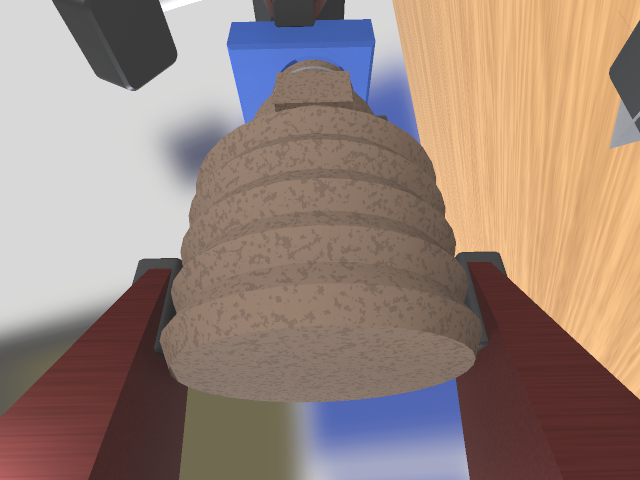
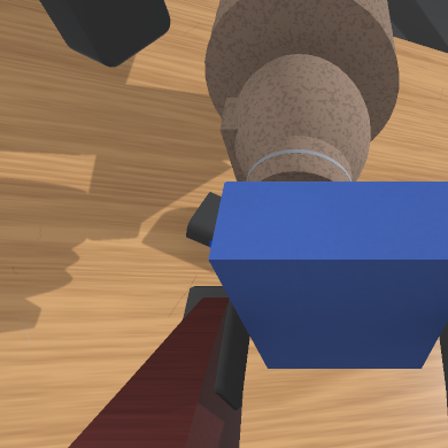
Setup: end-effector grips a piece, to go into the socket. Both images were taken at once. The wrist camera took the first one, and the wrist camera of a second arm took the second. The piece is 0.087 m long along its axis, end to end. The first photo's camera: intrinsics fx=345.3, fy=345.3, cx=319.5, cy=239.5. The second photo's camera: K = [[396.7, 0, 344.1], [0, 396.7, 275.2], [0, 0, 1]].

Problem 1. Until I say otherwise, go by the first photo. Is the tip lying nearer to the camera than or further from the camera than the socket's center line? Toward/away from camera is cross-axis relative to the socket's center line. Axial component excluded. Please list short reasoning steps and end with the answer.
The first photo: tip at [313, 97], socket at [313, 92]
The second photo: tip at [299, 209], socket at [338, 268]
Let g be the gap along the axis, d the offset away from the first photo's camera, and s the offset to the right in the first photo
s ≈ 0.0 mm
In the first photo it looks 1.6 mm out along the axis: 0.56 g + 0.83 d = 1.6
In the second photo it looks 14.5 mm out along the axis: 0.85 g + 0.01 d - 0.52 s = 14.5
Solving: g = 17.2 mm, d = -9.7 mm
Final answer: Nearer
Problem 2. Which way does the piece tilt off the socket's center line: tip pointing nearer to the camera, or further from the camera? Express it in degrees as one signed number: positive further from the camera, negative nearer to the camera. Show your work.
If it were straight, the piece would be seen about 35° from end-on
It's seen about 33° from end-on
Its back end leans 35 - 33 = 2° nearer to the camera, so its tip points further from the camera
Final answer: +2
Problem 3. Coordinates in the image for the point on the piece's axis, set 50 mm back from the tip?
[317, 219]
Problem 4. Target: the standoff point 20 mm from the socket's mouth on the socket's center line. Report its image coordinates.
[313, 127]
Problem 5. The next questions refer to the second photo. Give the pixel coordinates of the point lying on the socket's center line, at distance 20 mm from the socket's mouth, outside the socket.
[339, 200]
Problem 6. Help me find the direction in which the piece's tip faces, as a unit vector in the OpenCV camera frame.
[0.03, 0.86, -0.52]
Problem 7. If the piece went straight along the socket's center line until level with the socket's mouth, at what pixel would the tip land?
[295, 269]
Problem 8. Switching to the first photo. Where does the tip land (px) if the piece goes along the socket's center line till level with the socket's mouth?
[312, 67]
